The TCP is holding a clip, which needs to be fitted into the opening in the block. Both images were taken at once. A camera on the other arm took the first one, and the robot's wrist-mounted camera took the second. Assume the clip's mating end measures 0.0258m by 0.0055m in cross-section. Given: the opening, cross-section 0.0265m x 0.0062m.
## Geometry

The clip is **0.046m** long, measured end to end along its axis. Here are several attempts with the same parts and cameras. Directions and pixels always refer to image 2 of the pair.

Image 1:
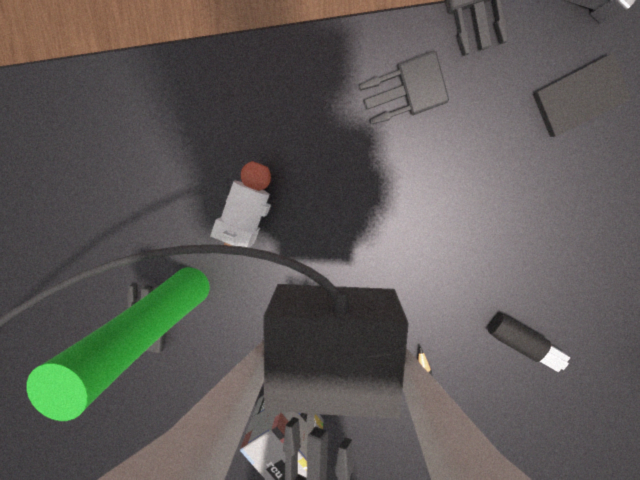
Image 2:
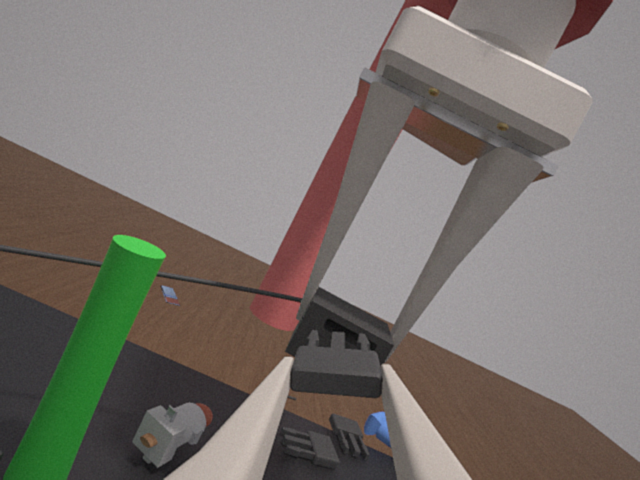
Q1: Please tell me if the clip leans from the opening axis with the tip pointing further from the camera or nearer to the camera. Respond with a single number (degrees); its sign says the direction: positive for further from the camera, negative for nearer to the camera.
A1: +1
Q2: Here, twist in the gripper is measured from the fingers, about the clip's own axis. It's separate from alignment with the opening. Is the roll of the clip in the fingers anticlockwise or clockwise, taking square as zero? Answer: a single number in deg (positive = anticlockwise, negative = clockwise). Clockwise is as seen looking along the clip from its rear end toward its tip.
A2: 0
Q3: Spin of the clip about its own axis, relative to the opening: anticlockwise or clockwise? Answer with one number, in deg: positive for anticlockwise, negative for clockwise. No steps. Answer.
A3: +25
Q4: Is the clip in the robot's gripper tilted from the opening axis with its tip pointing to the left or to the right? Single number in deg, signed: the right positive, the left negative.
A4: -1
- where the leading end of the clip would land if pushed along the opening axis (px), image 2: [338, 329]

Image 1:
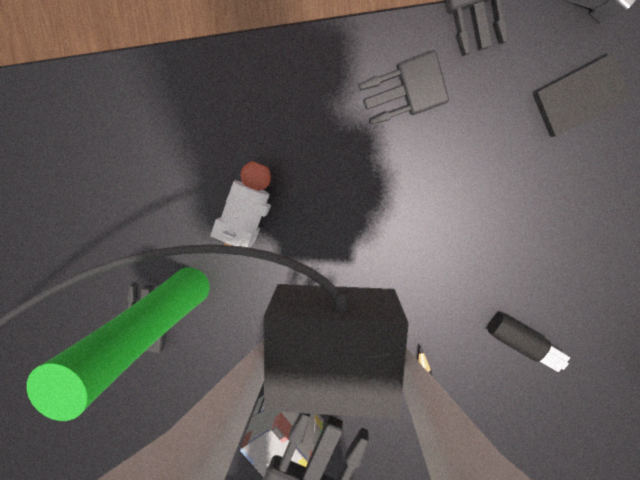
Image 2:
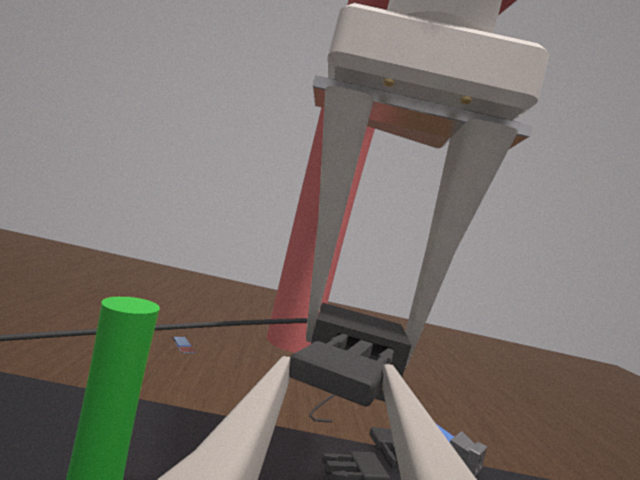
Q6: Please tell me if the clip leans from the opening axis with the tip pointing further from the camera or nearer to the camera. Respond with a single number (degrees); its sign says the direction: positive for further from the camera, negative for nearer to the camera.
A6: +8
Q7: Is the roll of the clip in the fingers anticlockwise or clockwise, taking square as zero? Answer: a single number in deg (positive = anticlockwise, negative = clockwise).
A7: -9
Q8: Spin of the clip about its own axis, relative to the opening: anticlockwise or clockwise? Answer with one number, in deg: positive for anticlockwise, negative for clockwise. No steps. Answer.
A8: +4
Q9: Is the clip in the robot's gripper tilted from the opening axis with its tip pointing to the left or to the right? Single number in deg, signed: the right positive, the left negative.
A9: +17
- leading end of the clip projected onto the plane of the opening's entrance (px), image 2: [365, 343]

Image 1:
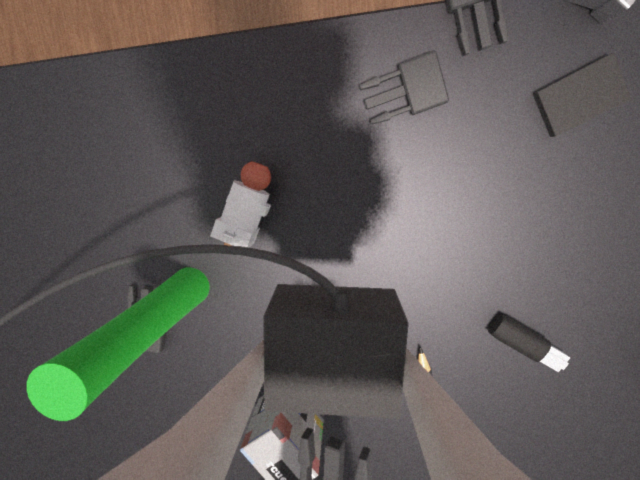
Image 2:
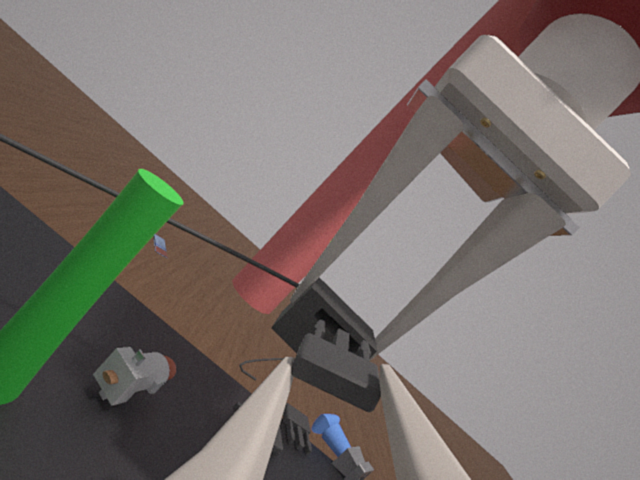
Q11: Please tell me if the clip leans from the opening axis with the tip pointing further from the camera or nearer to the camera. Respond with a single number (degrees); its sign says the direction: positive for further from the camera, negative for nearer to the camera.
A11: -1
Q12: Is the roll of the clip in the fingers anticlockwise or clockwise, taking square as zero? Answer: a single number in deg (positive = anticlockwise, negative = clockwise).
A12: -21
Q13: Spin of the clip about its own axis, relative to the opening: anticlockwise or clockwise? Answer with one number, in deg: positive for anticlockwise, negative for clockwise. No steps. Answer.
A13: +20
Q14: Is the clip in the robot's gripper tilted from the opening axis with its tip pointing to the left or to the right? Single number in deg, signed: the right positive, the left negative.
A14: +1
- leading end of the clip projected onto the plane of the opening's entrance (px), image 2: [341, 327]

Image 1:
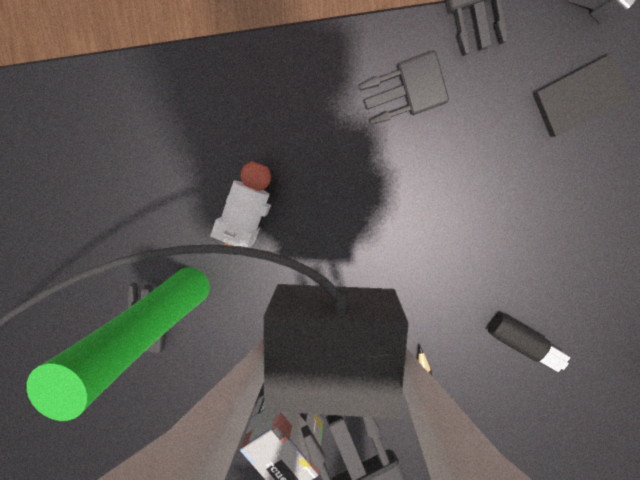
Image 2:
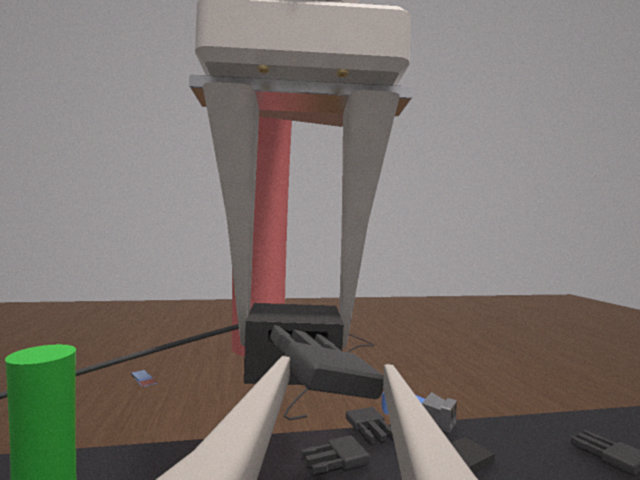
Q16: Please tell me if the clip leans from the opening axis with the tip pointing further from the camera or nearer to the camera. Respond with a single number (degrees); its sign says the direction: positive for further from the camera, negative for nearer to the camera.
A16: -2
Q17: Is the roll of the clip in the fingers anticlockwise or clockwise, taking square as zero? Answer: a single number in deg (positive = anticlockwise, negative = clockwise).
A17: -17
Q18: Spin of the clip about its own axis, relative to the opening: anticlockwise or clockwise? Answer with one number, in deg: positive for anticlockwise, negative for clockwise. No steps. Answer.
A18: -16
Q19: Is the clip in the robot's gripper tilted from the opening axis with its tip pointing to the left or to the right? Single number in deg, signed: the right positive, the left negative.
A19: -22
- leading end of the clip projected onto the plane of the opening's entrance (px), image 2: [296, 333]

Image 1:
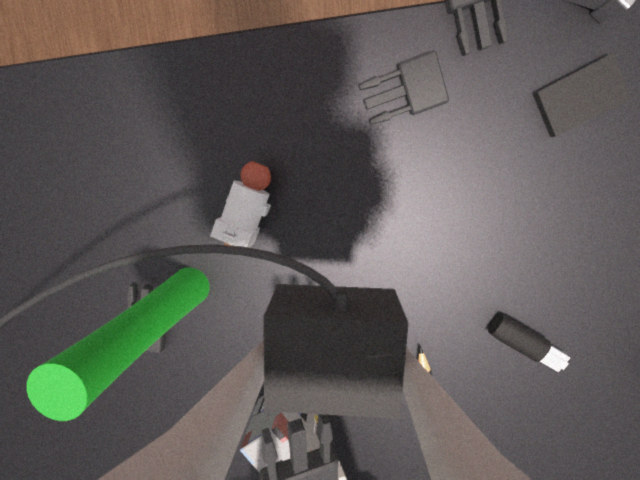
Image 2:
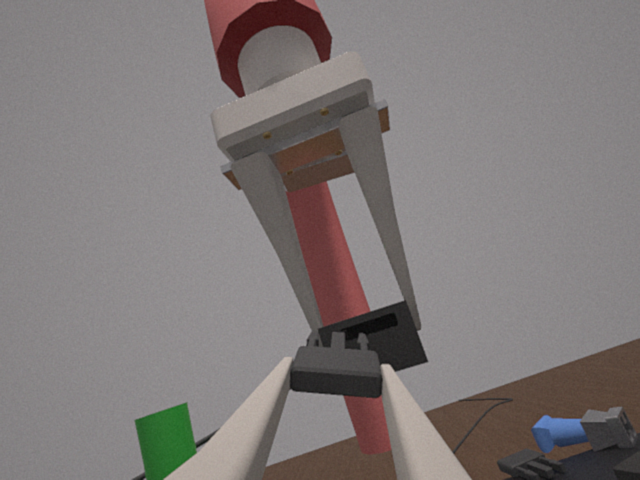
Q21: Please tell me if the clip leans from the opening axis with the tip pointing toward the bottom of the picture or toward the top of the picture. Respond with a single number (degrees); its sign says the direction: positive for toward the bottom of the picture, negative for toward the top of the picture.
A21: -16
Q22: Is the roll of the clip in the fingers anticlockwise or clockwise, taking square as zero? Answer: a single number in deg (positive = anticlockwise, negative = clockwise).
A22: 0
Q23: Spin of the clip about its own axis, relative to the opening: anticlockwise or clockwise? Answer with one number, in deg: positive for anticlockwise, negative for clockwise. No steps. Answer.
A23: -23
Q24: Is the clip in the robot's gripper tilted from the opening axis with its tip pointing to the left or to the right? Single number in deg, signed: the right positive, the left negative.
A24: -7
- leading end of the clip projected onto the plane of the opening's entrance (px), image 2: [341, 337]

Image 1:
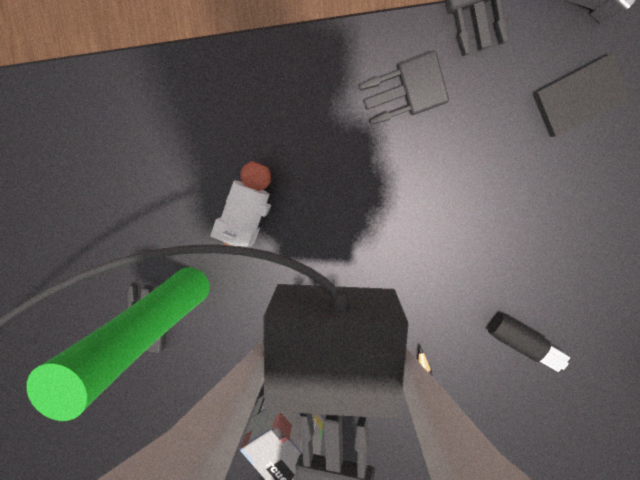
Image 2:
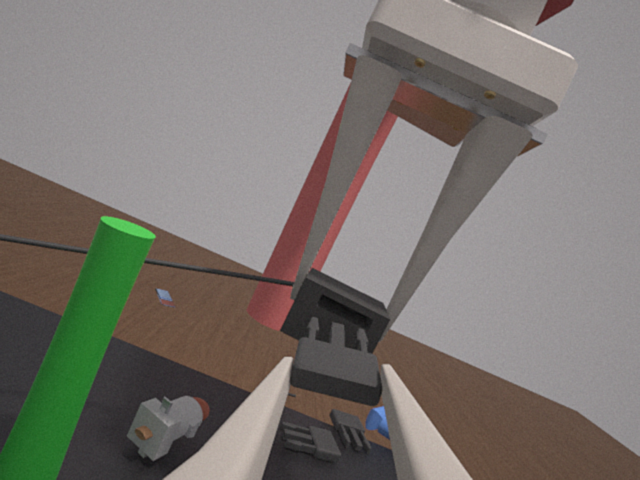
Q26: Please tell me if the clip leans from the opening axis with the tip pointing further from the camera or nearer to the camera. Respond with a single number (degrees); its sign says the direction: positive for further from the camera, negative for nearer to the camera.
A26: -7
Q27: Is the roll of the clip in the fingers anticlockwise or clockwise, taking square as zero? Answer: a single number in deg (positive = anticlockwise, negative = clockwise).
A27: -11
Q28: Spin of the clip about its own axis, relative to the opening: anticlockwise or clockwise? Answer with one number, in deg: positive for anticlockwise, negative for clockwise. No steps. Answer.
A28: +12
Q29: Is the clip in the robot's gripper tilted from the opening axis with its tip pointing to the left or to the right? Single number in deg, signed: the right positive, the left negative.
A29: -1
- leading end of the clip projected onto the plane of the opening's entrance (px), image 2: [337, 322]
